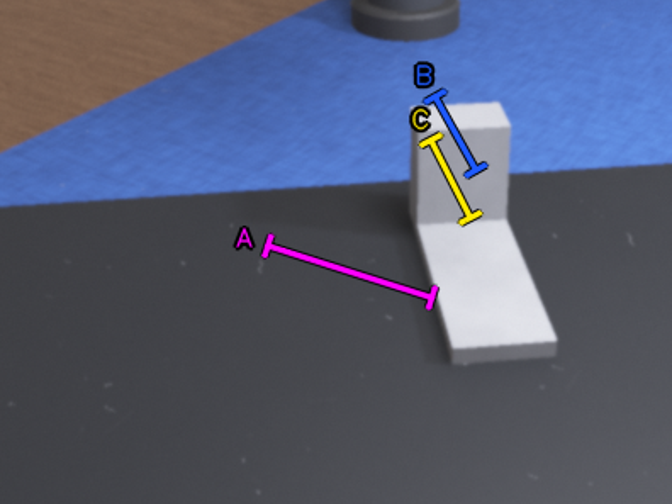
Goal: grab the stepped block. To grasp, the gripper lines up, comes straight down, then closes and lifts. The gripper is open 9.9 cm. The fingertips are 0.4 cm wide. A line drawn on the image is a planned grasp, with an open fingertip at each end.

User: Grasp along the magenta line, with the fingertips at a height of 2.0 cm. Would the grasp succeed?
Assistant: No
